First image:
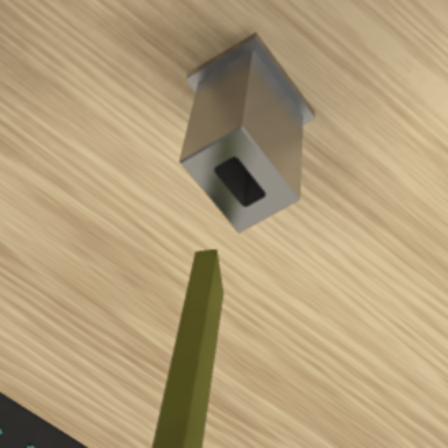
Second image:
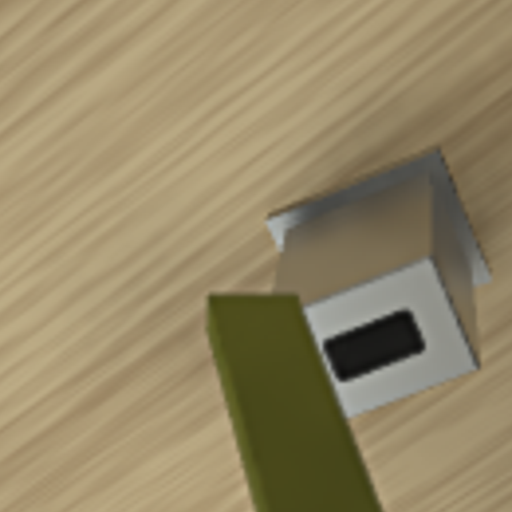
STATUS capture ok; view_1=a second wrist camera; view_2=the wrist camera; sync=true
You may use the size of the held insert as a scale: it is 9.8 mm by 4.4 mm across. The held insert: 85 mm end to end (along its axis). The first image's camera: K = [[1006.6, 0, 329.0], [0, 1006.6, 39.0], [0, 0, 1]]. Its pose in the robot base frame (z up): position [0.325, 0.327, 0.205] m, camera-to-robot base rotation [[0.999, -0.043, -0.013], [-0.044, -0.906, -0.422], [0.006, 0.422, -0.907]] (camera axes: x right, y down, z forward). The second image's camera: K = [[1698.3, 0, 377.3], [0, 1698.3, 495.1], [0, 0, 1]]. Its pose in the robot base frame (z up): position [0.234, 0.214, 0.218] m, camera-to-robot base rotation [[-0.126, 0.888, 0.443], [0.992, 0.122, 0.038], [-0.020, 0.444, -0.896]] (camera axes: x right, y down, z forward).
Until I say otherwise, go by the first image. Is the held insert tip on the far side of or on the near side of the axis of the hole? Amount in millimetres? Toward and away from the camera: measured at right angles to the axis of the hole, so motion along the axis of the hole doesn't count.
14.6 mm to the far side
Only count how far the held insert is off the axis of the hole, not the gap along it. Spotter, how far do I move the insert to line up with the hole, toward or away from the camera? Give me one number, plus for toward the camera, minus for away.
+14.6 mm
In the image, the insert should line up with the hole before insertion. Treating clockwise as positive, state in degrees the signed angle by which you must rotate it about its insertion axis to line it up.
-26.5°
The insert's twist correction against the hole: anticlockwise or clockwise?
The twist correction is anticlockwise.
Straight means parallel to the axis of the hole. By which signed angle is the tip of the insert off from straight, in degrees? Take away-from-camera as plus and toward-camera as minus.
+13.2°
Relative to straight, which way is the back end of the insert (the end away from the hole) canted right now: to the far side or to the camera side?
Camera side
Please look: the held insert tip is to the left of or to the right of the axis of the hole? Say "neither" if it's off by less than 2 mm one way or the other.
left
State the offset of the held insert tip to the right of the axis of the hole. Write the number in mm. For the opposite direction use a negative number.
-3.3
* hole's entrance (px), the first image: x=240, y=182
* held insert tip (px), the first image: x=209, y=272
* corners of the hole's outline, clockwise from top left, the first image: x=211, y=168, x=235, y=155, x=268, y=195, x=244, y=208
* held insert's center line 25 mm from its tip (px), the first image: x=198, y=336
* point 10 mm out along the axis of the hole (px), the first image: x=236, y=211
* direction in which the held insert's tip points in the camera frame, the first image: [-0.04, -0.21, 0.98]
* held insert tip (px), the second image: x=251, y=311
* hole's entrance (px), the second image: x=373, y=346
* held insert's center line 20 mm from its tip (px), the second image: x=279, y=395
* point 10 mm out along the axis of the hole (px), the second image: x=371, y=379
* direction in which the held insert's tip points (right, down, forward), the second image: [-0.20, -0.50, 0.84]
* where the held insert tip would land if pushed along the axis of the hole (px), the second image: x=259, y=278
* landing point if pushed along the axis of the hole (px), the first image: x=214, y=240
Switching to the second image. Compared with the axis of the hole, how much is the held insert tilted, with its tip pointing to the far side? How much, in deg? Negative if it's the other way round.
-2.2
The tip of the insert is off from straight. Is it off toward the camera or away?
toward
